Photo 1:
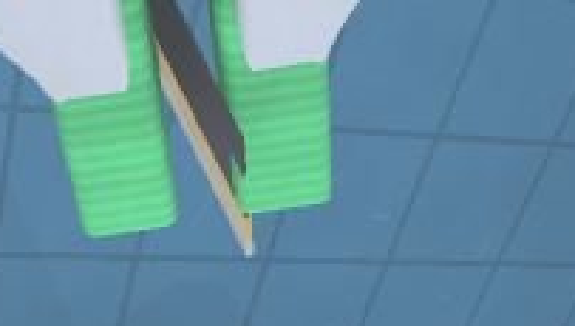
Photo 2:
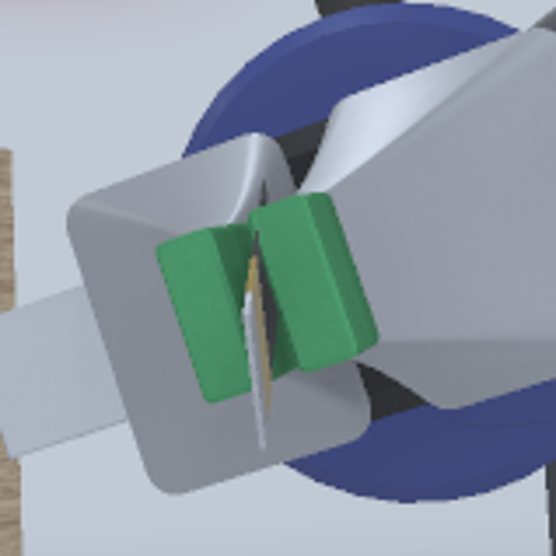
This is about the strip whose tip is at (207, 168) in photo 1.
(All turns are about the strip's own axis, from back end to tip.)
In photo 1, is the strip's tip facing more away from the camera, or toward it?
away
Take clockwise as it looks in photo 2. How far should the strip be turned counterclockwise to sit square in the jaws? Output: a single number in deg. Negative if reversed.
+19
